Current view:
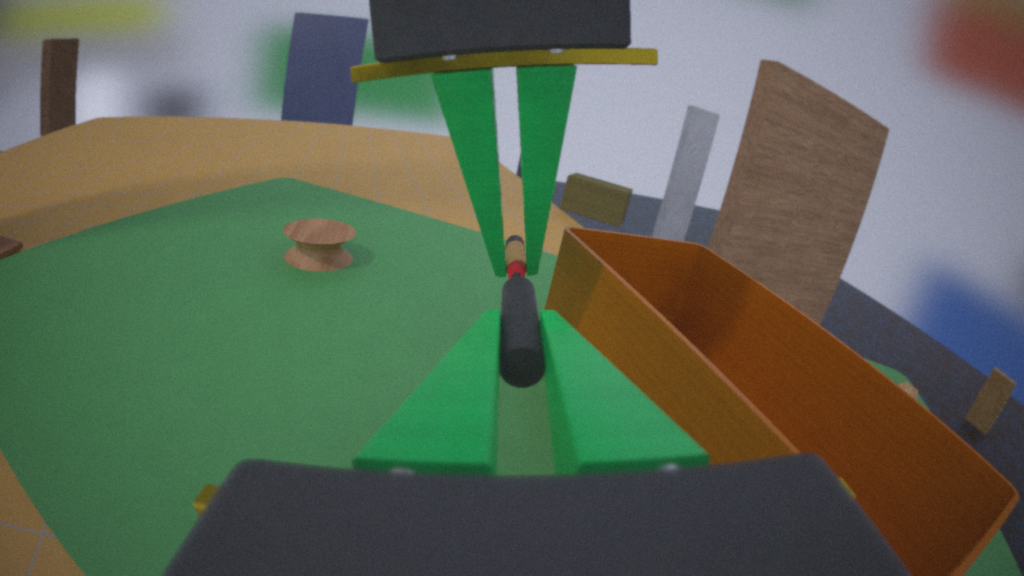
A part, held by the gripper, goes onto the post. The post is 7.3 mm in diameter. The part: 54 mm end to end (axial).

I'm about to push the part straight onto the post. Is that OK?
Yes. It's lined up and straight, so guide it straight on.
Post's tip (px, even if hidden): (516, 281)
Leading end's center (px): (518, 291)
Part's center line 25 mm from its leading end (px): (519, 320)
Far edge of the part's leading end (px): (519, 307)
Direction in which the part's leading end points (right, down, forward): [-0.01, -0.34, 0.94]
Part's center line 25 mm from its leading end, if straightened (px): (519, 320)
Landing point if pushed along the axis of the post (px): (517, 281)
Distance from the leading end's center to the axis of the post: 0.3 mm
